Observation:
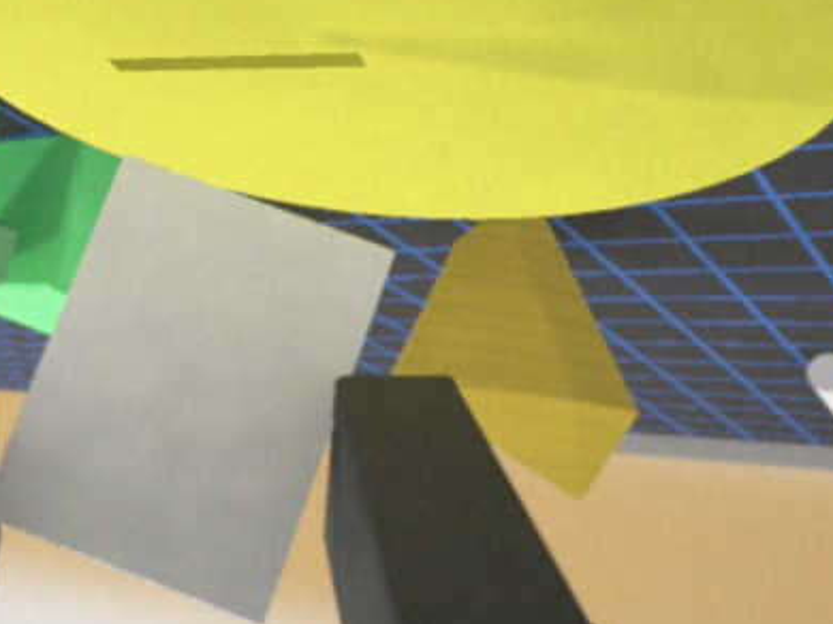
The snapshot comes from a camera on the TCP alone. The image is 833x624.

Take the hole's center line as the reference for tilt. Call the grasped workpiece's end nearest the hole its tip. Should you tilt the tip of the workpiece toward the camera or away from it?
away

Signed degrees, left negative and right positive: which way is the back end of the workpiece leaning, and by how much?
-11°

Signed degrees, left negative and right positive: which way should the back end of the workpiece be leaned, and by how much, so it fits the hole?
+11°

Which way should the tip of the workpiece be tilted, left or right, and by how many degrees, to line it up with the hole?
Left, 11 degrees

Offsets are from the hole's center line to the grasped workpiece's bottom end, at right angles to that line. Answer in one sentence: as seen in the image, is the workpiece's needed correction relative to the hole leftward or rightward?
Its needed correction is leftward.

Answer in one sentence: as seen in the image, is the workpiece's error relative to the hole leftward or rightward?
Its error is rightward.

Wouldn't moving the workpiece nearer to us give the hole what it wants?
No

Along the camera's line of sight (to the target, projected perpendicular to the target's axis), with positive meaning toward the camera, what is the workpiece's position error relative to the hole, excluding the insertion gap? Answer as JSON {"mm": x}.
{"mm": 3.7}

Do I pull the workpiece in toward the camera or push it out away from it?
Push it out away from the camera, 3.7 mm.
